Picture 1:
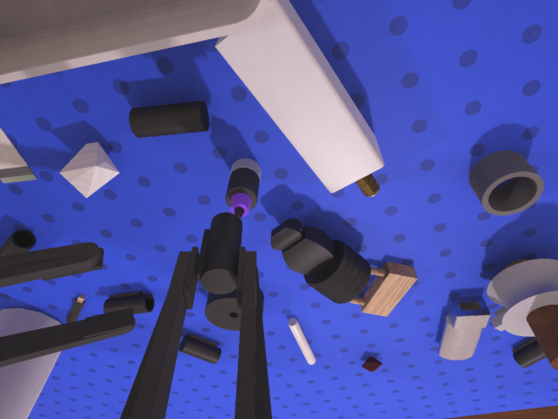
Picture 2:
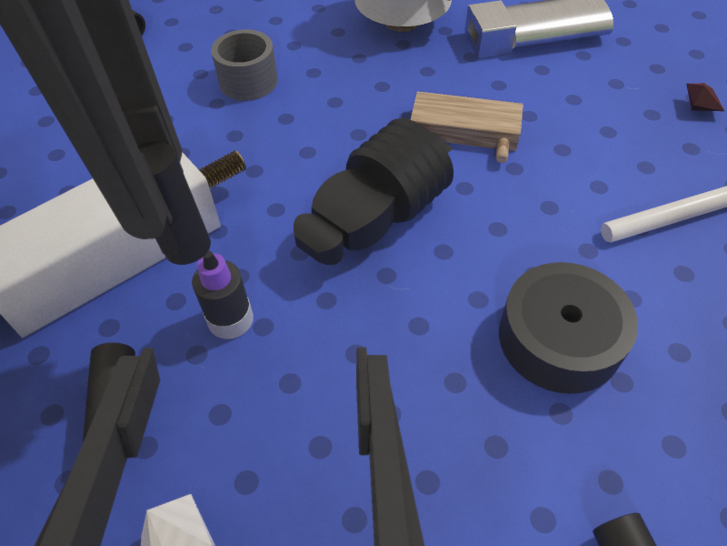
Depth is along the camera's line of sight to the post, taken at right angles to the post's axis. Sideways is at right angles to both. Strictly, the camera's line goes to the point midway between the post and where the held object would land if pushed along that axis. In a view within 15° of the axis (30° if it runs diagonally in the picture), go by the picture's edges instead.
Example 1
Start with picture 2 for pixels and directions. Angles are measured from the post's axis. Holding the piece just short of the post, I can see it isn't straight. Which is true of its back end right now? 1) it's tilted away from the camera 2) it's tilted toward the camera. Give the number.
1
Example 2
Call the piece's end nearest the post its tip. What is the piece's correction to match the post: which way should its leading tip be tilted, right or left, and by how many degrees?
Left, 2 degrees
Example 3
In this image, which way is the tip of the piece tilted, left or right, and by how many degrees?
Right, 2 degrees
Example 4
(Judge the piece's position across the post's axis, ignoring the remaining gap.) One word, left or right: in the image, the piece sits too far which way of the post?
left
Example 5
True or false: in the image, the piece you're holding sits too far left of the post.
True
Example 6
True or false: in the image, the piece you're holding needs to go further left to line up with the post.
False
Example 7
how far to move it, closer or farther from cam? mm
farther, 2 mm
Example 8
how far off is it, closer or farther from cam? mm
closer, 2 mm
